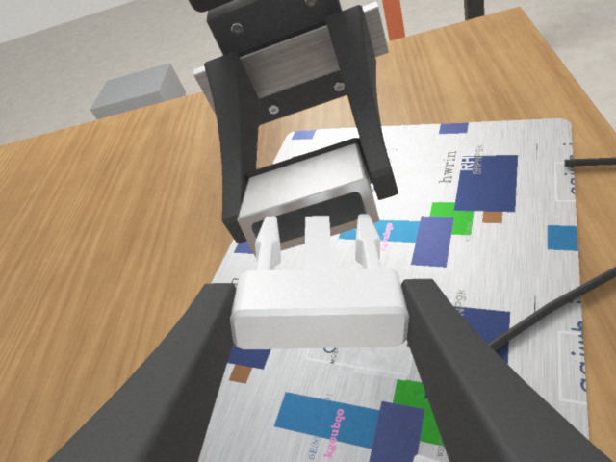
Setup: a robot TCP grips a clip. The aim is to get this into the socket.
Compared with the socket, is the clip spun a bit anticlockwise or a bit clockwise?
clockwise

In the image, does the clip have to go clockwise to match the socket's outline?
No.

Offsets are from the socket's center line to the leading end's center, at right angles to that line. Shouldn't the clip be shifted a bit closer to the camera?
No

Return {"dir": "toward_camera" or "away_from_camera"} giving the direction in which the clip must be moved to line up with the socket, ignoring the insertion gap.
{"dir": "away_from_camera"}

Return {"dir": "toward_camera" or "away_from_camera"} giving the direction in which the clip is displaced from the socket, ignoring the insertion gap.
{"dir": "toward_camera"}

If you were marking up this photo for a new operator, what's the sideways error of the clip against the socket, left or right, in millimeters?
Right, 2.5 mm

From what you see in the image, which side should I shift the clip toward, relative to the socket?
The left

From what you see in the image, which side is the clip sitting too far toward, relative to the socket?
The right
